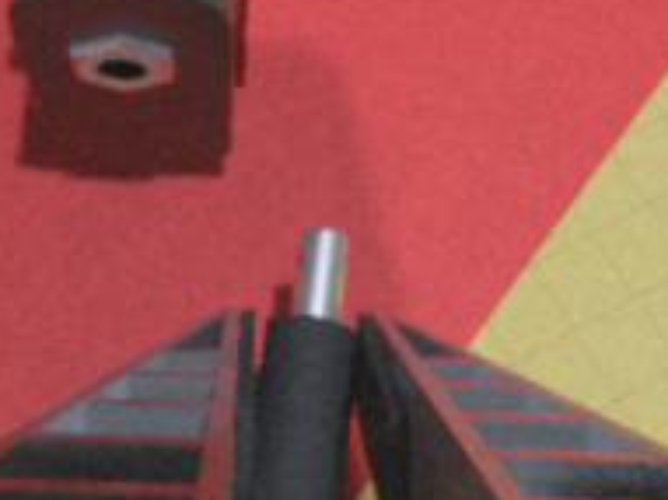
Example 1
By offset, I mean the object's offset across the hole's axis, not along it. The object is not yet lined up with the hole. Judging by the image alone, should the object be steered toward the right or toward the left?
Toward the left
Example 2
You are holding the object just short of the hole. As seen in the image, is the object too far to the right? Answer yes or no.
Yes
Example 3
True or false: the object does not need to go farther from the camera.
True
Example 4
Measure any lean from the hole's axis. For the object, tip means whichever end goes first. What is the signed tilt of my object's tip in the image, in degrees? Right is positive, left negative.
7°
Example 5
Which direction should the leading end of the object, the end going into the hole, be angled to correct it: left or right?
left
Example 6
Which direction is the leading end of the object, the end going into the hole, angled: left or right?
right
